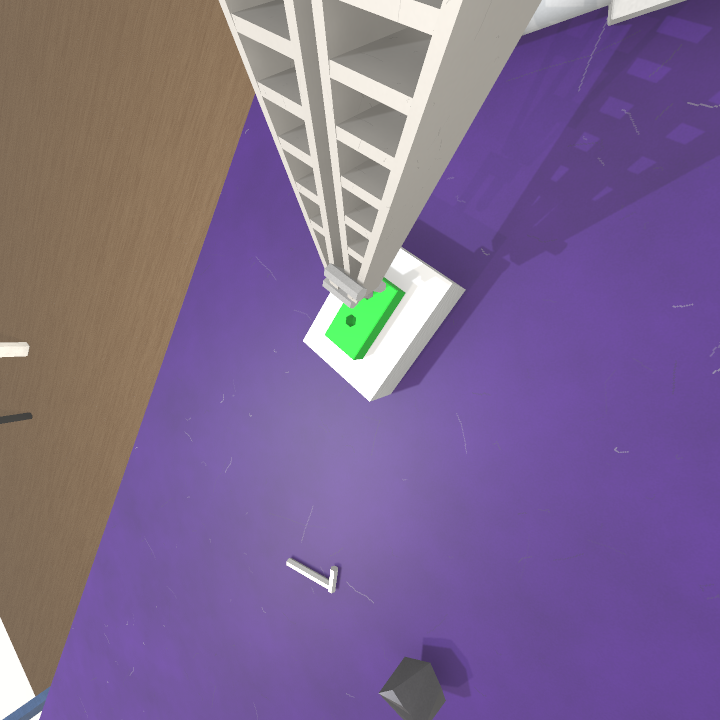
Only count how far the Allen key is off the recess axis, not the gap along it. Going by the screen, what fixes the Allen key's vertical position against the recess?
Bring it lower

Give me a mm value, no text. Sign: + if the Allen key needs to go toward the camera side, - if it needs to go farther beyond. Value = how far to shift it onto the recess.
-16.9

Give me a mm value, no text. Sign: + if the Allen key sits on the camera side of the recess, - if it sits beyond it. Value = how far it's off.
16.9

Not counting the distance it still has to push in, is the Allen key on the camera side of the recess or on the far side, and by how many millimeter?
On the camera side, 16.9 mm.
